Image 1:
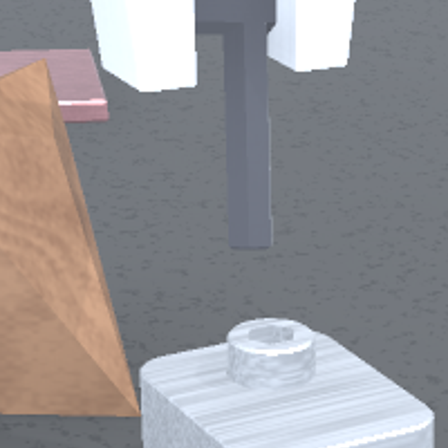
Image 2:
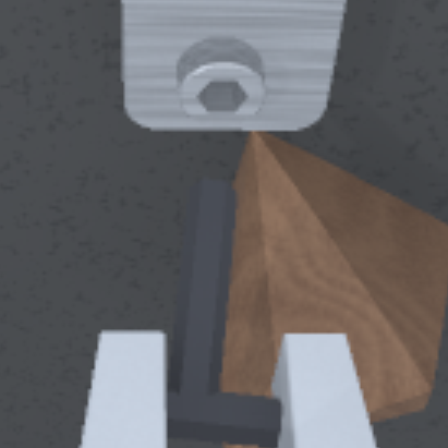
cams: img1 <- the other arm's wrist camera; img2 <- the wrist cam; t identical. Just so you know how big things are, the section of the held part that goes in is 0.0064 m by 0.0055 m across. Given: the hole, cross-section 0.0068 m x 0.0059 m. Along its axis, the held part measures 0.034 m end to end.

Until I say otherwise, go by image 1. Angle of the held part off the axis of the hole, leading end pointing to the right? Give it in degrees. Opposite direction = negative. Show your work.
Leading end at (250, 248)
30 mm back along its center line: (244, 14)
If it were straight, that would be at (247, 22)
The difference has a component of 2.9 px to the left
At about 7.91 px/mm, that's 2.9 / 7.91 = 0.4 mm
Its tail end leans asin(0.4 / 30) = 1° that way, so its leading end points to the right
So: 1

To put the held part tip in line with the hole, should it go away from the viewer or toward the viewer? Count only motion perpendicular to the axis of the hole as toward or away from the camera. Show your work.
Image 1: leading end at (250, 248), hole at (271, 334)
Image 2: leading end at (213, 188), hole at (222, 97)
Let g be the gap along the axis, d the offset away from image 1's camera, and s the offset to the right in image 1
s ≈ -2.6 mm
In image 1 it looks 11.3 mm out along the axis: 0.92 g + 0.39 d = 11.3
In image 2 it looks -2.2 mm across the axis (right is positive): -0.57 d - 0.82 s = -2.2
Solving: g = 9.1 mm, d = 7.6 mm
So: toward

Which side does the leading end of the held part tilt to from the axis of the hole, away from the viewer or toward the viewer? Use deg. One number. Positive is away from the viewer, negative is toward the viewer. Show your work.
If it were straight, the held part would be seen about 69° from end-on
It's seen about 85° from end-on
Its tail end leans 85 - 69 = 16° away from the viewer, so its leading end points toward the viewer
So: -16
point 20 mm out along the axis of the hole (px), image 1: (270, 187)
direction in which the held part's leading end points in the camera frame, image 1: [0.00, 0.98, 0.22]
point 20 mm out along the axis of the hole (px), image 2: (232, 212)
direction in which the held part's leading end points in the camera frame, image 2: [0.11, -0.97, 0.23]
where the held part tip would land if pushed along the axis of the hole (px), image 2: (210, 138)
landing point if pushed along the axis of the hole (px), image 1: (251, 312)
